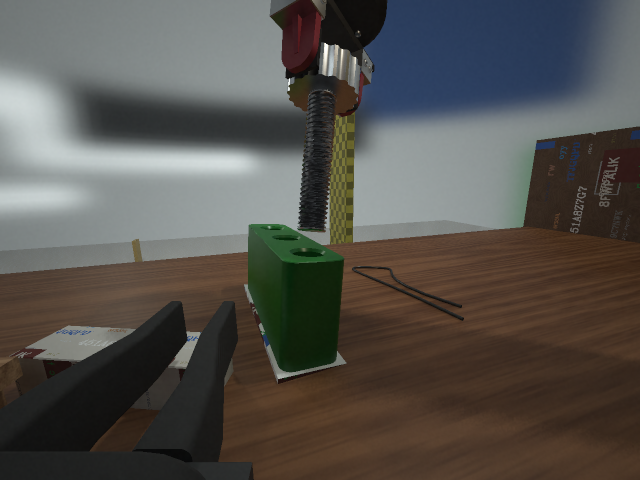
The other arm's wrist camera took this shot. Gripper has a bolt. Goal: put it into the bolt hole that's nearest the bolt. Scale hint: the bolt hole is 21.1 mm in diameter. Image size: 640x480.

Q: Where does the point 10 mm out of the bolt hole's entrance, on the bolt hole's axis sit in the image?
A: (308, 237)
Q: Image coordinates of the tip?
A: (311, 230)
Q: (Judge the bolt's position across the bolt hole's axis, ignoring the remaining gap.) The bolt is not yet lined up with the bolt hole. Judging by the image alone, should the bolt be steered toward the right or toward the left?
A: Toward the left
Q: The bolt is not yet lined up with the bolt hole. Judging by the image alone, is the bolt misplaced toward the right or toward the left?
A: Toward the right
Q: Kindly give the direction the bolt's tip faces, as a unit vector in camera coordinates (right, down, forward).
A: [-0.08, 1.00, -0.04]
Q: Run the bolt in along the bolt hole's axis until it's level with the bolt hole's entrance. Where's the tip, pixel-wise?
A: (310, 251)
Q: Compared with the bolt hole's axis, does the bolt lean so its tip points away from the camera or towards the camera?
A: towards
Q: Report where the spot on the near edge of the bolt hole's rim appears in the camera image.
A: (307, 256)
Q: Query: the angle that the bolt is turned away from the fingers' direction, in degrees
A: 0.0 degrees
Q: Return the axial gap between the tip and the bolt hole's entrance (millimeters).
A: 13.9 mm
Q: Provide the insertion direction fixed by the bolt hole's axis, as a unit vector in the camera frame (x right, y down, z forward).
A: [-0.06, 0.98, 0.19]
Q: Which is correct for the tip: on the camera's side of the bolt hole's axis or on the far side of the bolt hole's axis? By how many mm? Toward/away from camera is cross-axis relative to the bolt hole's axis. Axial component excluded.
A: Hard to tell from this view: probably between 0.0 mm and 12.0 mm to the far side. I'd look again from closer, or from another side.
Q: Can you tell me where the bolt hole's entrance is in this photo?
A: (308, 252)
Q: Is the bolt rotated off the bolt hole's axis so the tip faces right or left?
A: left
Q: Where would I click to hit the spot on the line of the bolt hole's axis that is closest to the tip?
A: (309, 231)
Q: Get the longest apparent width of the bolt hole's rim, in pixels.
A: 32 px
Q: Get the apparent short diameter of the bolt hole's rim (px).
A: 7 px
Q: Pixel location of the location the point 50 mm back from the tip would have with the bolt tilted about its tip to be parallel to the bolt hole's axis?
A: (315, 152)
